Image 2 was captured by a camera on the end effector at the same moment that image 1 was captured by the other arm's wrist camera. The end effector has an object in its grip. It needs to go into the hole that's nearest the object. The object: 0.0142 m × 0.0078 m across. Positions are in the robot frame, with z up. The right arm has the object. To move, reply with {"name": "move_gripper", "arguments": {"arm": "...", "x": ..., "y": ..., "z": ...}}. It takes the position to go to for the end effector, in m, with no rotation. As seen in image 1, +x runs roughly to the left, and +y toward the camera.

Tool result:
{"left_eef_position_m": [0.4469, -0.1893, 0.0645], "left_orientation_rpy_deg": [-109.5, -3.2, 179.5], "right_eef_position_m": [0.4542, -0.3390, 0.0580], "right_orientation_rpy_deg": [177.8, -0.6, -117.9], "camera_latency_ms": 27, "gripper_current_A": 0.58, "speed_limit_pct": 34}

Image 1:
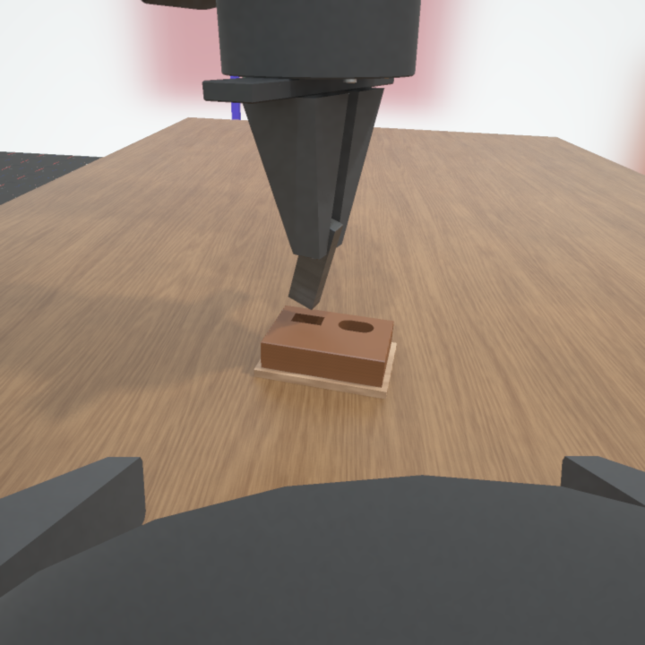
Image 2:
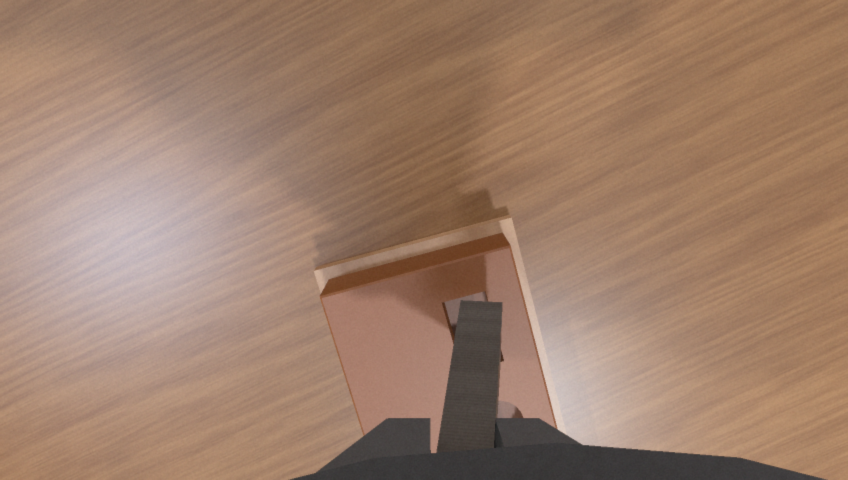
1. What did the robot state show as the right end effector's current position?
[0.4542, -0.3390, 0.0580]
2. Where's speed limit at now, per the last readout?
34%
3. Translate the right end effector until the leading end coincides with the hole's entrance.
{"name": "move_gripper", "arguments": {"arm": "right", "x": 0.4516, "y": -0.3367, "z": 0.0486}}
